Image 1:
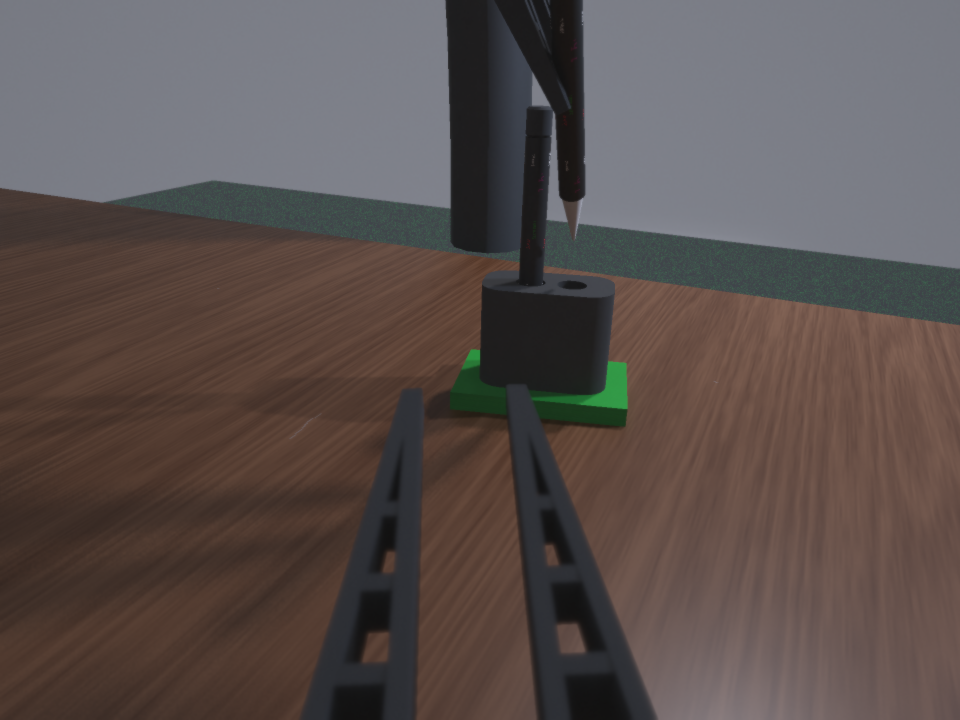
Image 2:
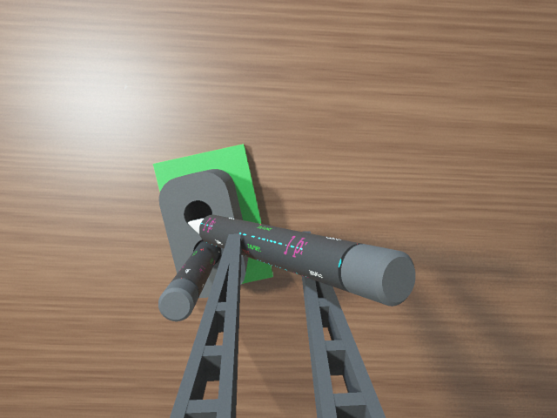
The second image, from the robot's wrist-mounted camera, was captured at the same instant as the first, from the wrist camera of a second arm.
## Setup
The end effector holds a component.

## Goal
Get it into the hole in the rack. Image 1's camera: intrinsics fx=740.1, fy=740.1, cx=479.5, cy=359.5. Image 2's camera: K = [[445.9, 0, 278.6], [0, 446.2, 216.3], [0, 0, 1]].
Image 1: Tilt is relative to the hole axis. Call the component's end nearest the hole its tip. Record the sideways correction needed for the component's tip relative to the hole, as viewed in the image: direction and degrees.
Left, 5°

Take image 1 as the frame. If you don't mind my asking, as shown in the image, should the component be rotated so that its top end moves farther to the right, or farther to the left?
Its top end should move 5° farther to the right.

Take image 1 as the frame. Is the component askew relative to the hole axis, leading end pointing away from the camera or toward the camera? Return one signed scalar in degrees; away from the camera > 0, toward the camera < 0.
29

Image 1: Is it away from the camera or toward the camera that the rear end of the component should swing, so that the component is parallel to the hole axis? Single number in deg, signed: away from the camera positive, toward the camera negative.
29

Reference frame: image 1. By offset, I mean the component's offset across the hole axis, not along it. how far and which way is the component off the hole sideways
0.7 mm left
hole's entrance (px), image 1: (571, 285)
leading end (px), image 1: (573, 240)
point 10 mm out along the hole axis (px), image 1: (573, 263)
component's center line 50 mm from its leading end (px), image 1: (570, 142)
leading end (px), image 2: (189, 223)
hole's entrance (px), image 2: (198, 214)
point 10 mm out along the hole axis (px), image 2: (194, 217)
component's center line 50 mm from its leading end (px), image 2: (241, 237)
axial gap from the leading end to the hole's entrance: 20.1 mm
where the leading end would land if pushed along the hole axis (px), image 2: (197, 216)
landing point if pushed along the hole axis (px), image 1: (570, 284)
